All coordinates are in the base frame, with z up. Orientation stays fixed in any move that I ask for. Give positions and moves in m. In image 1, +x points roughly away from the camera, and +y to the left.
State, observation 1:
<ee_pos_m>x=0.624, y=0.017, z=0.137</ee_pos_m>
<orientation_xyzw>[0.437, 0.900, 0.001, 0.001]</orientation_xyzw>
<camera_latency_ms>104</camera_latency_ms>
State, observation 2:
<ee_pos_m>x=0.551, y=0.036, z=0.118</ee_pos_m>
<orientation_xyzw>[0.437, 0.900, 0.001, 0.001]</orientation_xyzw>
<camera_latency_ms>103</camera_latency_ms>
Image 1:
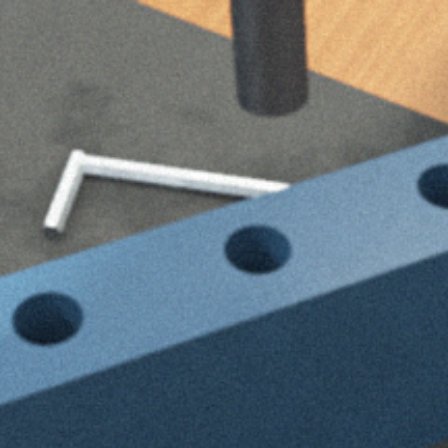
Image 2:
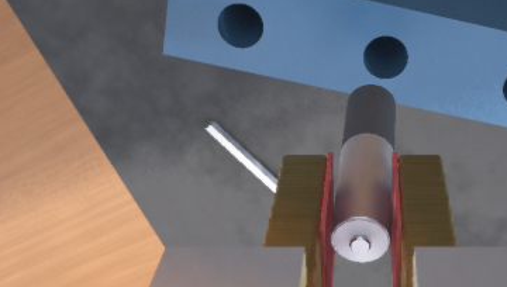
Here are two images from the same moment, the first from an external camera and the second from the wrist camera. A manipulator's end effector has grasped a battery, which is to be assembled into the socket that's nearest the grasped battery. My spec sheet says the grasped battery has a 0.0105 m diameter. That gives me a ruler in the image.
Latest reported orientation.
[0.437, 0.900, 0.001, 0.001]
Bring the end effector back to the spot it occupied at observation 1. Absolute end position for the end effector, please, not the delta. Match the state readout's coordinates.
x=0.624, y=0.017, z=0.137
